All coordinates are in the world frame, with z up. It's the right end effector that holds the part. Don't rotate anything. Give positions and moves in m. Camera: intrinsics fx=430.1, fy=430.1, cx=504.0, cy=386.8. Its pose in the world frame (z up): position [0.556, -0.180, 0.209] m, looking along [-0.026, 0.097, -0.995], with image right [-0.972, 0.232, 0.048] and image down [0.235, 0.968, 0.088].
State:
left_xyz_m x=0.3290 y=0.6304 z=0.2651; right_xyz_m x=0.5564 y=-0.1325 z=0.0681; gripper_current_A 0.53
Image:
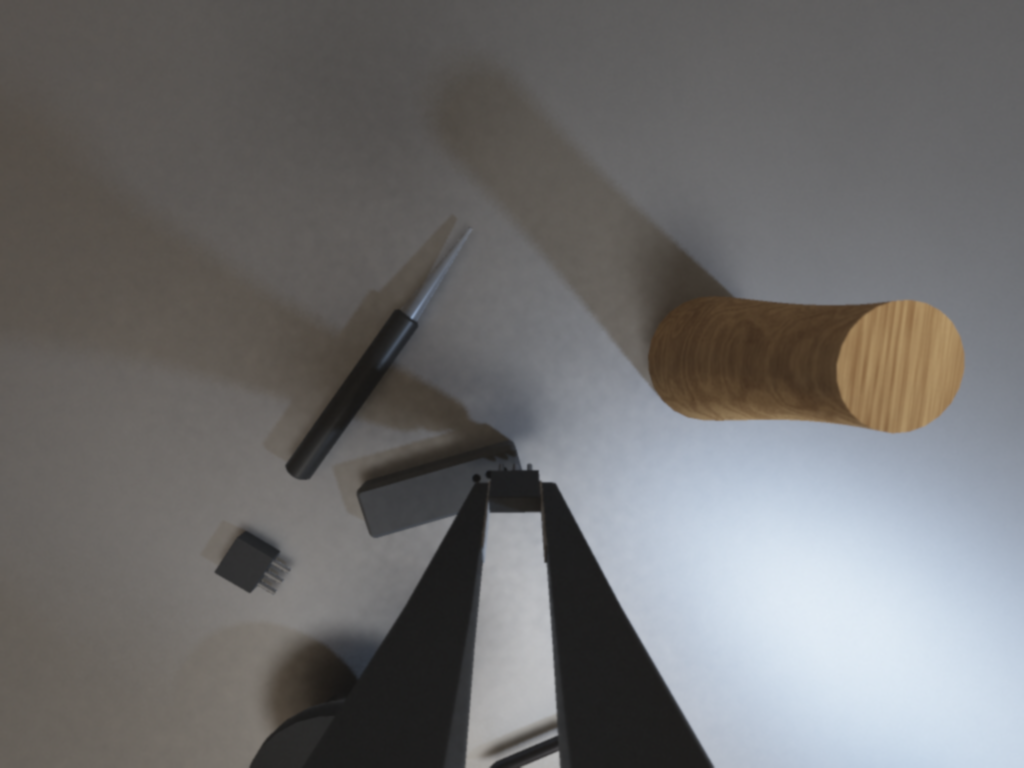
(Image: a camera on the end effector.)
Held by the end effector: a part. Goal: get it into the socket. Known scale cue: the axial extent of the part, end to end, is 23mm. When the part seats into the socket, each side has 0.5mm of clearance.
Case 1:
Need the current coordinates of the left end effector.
x=0.3290 y=0.6304 z=0.2651
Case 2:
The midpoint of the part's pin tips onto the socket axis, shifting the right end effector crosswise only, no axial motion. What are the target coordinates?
x=0.5665 y=-0.1308 z=0.0681
